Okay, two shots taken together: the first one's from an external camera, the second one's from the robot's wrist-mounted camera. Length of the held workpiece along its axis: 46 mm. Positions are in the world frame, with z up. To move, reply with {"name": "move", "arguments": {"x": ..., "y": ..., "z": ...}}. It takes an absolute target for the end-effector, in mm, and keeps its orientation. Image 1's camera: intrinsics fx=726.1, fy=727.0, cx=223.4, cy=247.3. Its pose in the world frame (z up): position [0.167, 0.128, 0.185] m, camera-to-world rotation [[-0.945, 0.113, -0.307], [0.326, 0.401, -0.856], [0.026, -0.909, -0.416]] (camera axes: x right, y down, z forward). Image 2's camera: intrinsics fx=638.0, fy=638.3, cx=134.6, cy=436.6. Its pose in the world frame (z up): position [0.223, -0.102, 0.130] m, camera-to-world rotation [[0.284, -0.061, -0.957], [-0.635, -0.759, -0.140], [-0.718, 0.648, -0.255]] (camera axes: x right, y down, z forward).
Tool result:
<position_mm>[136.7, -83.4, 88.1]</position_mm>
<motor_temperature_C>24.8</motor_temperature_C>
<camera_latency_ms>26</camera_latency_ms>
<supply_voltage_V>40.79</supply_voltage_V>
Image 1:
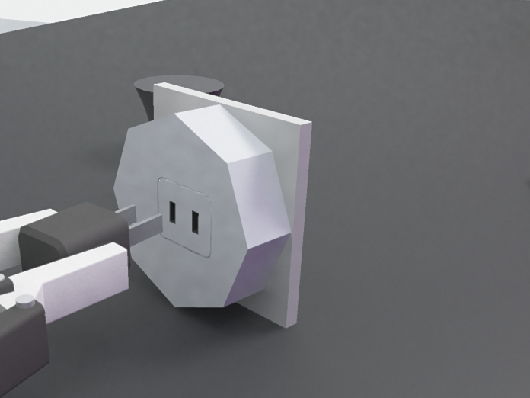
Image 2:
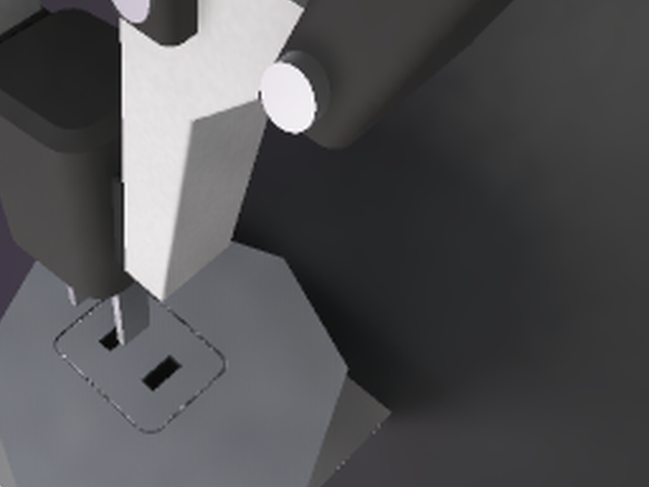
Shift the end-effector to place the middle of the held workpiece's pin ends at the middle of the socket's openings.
{"name": "move", "arguments": {"x": 121.3, "y": -92.9, "z": 82.8}}

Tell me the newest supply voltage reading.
40.79 V
